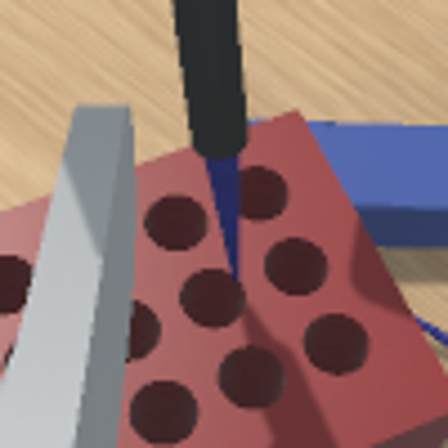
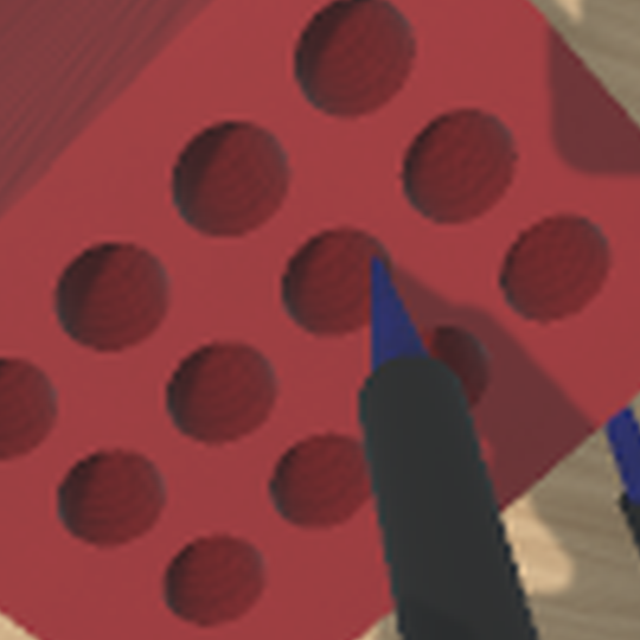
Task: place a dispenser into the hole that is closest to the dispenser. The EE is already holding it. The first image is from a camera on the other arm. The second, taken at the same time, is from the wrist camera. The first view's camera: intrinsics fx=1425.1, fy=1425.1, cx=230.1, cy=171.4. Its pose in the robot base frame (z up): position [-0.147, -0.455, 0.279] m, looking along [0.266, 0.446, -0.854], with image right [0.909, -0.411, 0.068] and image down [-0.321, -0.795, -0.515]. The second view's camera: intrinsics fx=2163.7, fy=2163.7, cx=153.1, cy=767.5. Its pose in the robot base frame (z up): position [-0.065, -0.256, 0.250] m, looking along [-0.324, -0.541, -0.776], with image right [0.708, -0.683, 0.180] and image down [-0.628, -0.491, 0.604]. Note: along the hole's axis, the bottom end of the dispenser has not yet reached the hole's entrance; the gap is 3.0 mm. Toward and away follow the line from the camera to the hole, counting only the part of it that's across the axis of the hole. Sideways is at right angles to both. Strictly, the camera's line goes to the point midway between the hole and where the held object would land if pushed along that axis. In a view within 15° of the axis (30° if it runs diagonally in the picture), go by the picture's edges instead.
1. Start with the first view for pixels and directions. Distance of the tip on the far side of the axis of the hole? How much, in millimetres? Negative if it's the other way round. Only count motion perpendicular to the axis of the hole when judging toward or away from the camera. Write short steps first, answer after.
The first view: tip at (236, 280), hole at (213, 297)
The second view: tip at (376, 263), hole at (337, 283)
Let g be the gap along the axis, d the offset away from the first view's camera, and s the offset to the right in the first view
s ≈ 3.6 mm
In the first view it looks 3.5 mm out along the axis: 0.44 g + 0.9 d - 0.01 s = 3.5
In the second view it looks 0.3 mm out along the axis: 0.49 g - 0.83 d + 0.26 s = 0.3
Solving: g = 2.9 mm, d = 2.5 mm
Answer: 2.5
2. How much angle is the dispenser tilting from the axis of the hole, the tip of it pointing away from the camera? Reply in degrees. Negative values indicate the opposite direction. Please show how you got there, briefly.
Tip at (236, 280)
50 mm back along its center line: (212, 75)
If it were straight, that would be at (261, 121)
The difference has a component of 43.2 px further from the camera
At about 5.76 px/mm, that's 43.2 / 5.76 = 7.5 mm
Its tail end leans asin(7.5 / 50) = 9° that way, so its tip points nearer to the camera
Answer: -9
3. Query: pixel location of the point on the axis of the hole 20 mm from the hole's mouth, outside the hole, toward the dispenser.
(220, 243)
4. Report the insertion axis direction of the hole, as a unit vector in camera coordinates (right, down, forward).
[-0.07, 0.52, 0.85]
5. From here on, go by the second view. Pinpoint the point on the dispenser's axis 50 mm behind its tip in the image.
(427, 471)
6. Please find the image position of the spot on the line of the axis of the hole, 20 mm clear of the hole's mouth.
(391, 376)
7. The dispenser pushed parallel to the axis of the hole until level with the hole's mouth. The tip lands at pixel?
(368, 250)
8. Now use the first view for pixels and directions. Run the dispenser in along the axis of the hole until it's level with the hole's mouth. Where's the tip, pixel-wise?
(235, 288)
